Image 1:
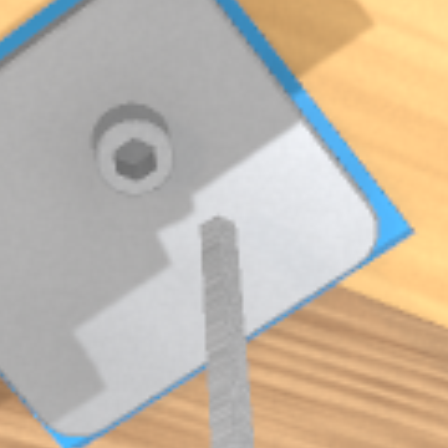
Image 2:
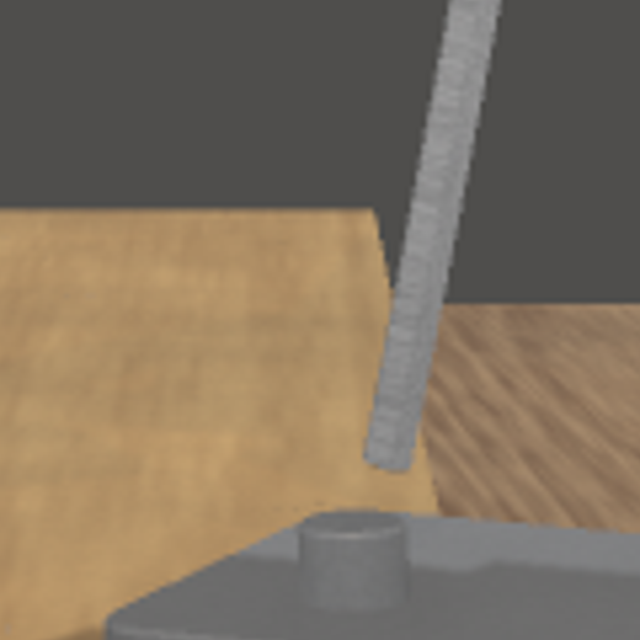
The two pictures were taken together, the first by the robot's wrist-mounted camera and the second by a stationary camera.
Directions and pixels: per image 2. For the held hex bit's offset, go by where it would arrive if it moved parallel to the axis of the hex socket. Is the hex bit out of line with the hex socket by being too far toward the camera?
No

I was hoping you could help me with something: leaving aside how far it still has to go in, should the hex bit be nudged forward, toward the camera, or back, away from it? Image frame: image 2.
forward

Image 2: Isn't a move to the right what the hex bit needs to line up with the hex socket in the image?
No

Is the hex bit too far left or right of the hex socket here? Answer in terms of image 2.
right

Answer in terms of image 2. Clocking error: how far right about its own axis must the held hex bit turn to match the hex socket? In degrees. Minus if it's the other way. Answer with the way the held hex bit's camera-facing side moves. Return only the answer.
0

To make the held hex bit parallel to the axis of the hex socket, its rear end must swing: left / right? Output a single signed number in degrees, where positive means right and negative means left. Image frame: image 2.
-13

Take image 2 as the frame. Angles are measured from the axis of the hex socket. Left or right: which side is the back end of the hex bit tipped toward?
Right
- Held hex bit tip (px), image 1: [218, 230]
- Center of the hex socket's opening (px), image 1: [135, 159]
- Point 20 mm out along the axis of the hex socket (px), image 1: [154, 241]
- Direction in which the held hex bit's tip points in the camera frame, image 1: [0.16, -0.51, 0.85]
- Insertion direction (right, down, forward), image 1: [0.09, -0.31, 0.95]
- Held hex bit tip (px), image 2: [386, 465]
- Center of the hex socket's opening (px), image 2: [351, 520]
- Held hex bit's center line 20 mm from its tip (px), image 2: [436, 202]
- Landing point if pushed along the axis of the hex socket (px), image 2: [387, 487]
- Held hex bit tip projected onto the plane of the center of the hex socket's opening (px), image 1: [216, 224]

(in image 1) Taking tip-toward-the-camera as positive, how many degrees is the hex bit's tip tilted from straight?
10 degrees

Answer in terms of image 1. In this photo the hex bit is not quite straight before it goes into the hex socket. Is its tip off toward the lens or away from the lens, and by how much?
Toward the lens, 10°
